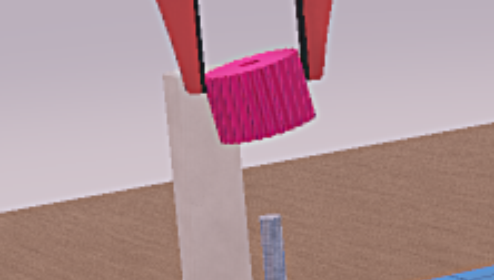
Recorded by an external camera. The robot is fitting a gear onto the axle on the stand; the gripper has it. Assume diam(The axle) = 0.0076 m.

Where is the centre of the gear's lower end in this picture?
(267, 128)
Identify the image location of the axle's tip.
(270, 216)
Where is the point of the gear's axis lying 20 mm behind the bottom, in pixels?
(252, 73)
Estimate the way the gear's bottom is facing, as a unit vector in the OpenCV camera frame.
[0.29, 0.94, 0.16]
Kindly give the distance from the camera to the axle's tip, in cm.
62.6 cm
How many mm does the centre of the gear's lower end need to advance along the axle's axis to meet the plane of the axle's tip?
31.4 mm
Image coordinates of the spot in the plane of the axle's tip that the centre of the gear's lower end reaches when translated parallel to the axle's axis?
(276, 217)
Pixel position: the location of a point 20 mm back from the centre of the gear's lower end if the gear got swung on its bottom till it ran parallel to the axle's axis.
(262, 71)
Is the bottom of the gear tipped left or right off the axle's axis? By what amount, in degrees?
right, 11°
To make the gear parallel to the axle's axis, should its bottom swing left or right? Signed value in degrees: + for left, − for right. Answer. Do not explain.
11
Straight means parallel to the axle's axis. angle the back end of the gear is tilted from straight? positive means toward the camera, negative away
+2°
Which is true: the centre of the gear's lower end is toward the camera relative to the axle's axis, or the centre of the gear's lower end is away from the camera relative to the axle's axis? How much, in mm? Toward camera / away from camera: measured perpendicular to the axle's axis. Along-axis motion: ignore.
Can't tell exactly from this view: somewhere between 9.0 mm toward and 8.0 mm away. A closer look or another angle would help.
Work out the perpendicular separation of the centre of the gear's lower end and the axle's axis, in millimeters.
2.8 mm
